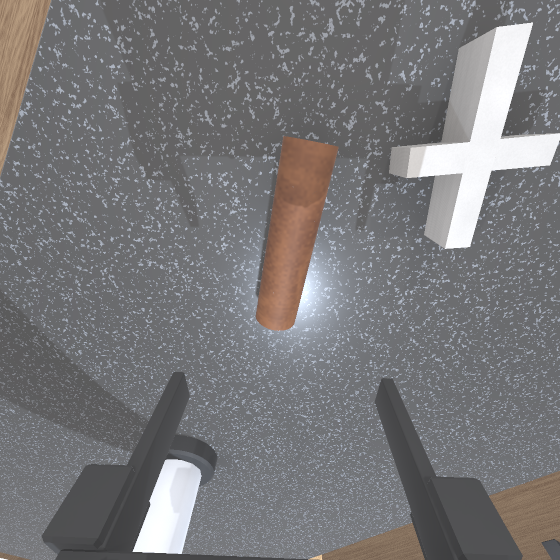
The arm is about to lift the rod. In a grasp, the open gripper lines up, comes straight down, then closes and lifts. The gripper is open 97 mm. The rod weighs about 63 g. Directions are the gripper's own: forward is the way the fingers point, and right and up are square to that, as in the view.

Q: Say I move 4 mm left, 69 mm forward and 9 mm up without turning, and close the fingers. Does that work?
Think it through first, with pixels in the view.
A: Open fingertips: [212, 297] and [344, 300]
Their height above the table: 26 mm
Way in: clear.
The fingers overlap it by 6 mm from their tips.
They meet a corner or a slope.
That's too steep for friction to hold.
Answer: No.

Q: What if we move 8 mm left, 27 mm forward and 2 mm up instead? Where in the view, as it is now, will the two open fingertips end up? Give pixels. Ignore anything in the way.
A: [190, 344] and [351, 348]

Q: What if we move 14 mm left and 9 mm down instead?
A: [164, 395] and [347, 401]

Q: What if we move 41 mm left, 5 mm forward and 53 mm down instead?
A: [139, 432] and [292, 438]

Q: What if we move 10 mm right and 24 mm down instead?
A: [212, 414] and [388, 419]
